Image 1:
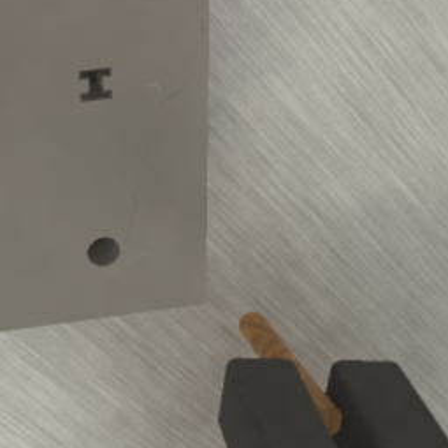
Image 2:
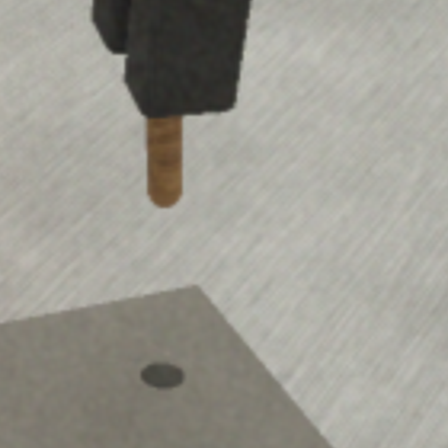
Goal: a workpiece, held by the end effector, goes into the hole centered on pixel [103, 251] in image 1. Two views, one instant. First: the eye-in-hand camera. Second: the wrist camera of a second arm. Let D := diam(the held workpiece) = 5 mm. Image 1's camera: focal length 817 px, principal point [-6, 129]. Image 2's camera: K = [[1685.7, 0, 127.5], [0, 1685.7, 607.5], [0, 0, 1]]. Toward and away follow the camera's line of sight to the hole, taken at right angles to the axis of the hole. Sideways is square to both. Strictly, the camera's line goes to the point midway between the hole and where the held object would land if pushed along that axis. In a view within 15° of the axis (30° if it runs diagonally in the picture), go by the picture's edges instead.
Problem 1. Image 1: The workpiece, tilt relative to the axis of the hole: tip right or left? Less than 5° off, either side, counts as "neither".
neither
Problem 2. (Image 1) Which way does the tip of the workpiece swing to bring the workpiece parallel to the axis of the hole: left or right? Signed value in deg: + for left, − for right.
-2.5
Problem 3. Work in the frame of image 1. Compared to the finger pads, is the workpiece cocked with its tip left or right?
left
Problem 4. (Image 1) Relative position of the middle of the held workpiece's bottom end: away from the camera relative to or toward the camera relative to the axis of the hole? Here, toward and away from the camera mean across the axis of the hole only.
away
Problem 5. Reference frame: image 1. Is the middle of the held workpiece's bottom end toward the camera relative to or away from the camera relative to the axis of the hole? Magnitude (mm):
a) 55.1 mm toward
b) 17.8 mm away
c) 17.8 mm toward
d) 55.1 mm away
b
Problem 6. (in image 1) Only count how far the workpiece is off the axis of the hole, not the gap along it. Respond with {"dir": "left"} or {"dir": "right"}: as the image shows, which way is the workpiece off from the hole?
{"dir": "right"}
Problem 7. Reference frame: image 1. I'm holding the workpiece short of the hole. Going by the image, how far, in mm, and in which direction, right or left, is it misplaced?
17.0 mm, right
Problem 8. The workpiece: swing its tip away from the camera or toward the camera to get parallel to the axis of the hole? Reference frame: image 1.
toward
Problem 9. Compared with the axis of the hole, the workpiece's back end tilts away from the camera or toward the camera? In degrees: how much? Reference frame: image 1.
4.1° toward
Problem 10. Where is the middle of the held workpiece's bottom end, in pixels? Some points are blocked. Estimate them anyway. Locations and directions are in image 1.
[248, 318]
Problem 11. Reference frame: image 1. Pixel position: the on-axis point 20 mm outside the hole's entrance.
[131, 317]
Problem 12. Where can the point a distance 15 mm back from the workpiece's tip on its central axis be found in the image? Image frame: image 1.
[285, 369]
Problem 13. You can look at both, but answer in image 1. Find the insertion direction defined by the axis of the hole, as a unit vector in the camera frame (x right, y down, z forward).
[-0.09, -0.38, 0.92]
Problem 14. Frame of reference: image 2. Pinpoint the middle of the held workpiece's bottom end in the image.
[165, 205]
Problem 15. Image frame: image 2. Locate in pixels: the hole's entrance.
[162, 375]
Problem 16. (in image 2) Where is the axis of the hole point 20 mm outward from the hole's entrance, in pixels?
[173, 247]
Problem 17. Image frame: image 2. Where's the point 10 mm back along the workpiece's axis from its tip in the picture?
[164, 141]
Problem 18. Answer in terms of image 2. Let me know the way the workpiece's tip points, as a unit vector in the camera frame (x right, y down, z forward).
[0.03, 0.72, 0.70]
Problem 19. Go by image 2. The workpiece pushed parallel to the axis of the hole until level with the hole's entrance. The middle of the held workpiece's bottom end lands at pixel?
[159, 278]
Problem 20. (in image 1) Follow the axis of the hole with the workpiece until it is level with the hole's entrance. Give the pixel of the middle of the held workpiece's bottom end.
[224, 281]
